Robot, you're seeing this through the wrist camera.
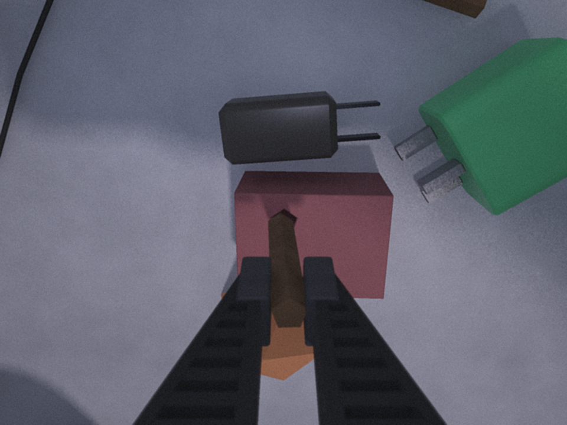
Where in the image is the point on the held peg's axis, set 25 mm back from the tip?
(283, 256)
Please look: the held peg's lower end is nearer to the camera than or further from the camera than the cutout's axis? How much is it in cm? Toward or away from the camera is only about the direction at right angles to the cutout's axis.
0.06 cm nearer
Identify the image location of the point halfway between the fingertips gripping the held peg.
(287, 279)
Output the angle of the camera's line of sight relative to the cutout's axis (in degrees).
22
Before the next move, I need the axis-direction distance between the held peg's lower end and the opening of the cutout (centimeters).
0.48
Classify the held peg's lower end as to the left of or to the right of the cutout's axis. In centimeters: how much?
0.13 cm left
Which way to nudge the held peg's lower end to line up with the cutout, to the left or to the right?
Right
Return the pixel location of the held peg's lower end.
(280, 224)
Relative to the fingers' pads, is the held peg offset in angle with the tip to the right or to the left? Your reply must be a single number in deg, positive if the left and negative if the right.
+3
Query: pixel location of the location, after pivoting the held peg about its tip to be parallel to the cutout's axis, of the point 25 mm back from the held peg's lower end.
(276, 254)
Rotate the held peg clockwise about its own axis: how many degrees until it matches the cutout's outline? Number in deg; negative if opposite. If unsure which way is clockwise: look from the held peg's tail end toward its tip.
0
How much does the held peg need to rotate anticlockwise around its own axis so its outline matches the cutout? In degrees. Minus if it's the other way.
0
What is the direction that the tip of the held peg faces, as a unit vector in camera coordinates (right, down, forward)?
[-0.05, -0.37, 0.93]
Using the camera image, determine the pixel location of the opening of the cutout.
(284, 221)
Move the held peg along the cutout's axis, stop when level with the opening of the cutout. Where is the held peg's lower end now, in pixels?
(281, 220)
